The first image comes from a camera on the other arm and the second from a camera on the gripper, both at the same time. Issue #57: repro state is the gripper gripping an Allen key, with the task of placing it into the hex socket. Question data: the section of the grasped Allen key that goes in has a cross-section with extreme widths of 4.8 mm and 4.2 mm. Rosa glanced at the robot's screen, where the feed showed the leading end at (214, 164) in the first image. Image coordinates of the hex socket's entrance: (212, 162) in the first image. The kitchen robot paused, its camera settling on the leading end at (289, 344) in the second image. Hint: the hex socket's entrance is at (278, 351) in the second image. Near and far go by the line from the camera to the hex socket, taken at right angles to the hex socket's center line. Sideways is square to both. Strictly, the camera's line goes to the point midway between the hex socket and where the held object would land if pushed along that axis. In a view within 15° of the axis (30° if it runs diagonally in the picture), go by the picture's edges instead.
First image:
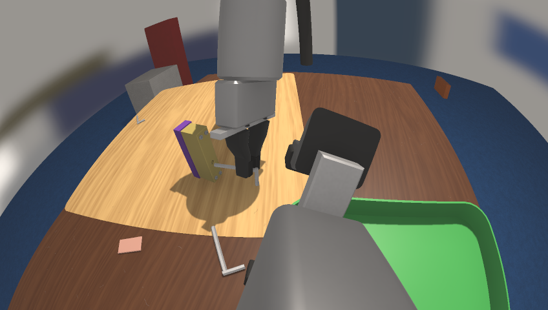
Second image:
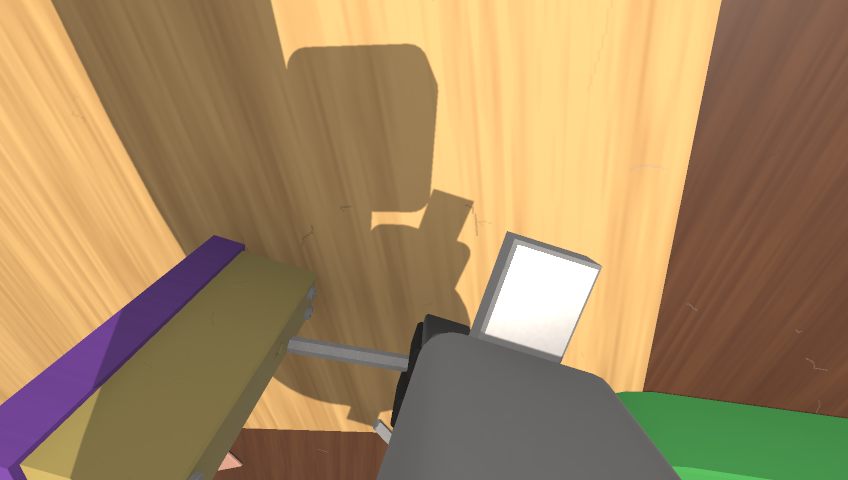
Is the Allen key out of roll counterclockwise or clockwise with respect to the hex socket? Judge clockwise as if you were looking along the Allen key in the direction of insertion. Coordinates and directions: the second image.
Clockwise
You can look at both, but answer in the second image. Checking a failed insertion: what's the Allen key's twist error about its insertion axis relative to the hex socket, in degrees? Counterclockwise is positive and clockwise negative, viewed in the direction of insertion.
-18°
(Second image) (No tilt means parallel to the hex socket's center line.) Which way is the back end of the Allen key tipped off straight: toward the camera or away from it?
The back end is tipped toward the camera.
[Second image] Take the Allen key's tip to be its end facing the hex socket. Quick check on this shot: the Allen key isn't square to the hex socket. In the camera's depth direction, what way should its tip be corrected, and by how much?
Toward the camera, 9°
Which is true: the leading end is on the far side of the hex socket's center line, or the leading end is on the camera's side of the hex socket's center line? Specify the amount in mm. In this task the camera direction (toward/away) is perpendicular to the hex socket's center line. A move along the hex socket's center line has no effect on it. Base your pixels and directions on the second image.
Far side, 2.4 mm
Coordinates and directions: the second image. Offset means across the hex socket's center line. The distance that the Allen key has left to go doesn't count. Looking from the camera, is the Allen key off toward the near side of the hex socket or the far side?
Far side
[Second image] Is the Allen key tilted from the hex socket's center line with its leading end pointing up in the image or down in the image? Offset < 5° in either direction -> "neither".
Down
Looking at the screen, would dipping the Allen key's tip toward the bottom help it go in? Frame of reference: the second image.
No
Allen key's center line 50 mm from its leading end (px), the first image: (254, 170)
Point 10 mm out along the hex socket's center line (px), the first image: (219, 164)
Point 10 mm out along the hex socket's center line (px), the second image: (312, 361)
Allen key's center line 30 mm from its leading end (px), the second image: (389, 360)
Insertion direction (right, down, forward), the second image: [-0.95, -0.30, -0.03]
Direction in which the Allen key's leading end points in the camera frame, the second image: [-0.99, -0.14, 0.07]
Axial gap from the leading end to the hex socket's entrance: 1.7 mm
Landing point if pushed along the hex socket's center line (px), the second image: (284, 342)
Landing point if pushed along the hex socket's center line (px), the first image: (213, 164)
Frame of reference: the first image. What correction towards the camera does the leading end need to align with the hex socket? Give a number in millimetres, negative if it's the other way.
2.8
